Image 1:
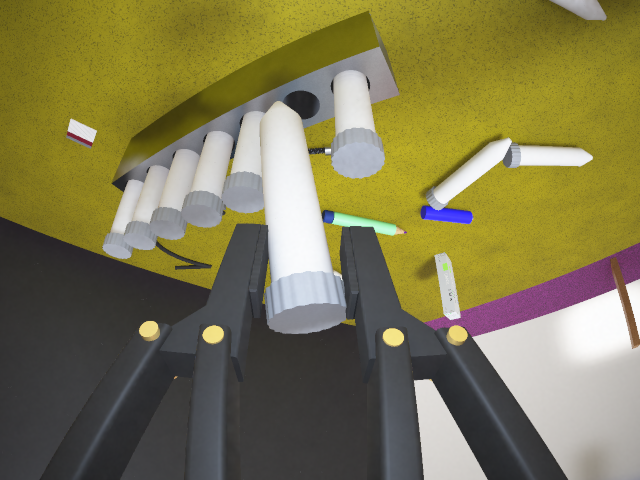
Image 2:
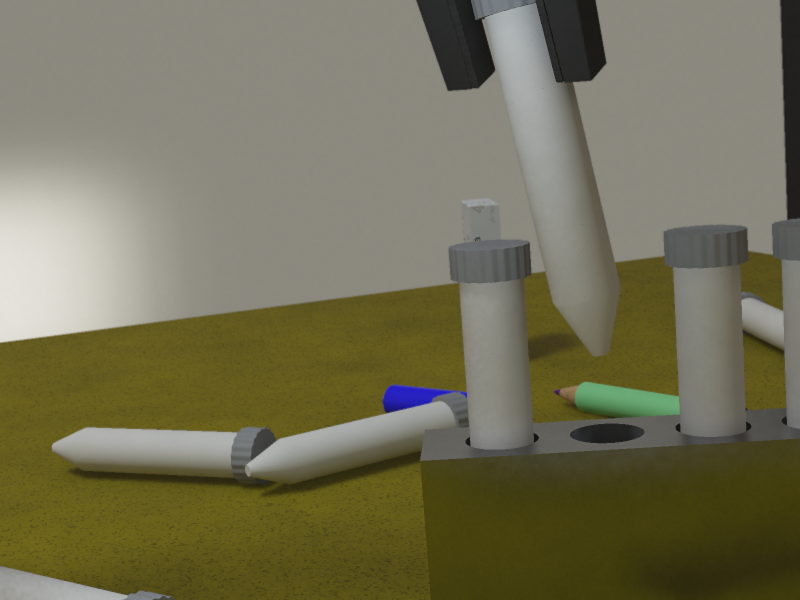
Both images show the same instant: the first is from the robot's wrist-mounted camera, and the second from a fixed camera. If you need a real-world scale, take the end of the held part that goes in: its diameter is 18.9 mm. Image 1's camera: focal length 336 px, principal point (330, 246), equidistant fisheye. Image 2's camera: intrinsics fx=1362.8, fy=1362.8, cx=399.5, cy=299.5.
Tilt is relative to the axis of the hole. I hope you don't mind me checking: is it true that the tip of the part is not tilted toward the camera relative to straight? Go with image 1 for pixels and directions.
Yes
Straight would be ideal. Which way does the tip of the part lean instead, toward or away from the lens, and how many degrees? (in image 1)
Away from the lens, 5.1°
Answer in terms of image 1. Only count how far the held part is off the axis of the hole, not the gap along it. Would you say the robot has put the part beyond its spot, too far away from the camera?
No
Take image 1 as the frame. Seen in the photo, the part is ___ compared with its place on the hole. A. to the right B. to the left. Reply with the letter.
B
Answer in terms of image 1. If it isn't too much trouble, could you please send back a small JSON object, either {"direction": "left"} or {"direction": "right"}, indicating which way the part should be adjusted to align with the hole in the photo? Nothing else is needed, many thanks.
{"direction": "right"}
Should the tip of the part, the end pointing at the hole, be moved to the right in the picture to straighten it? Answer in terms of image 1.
Yes
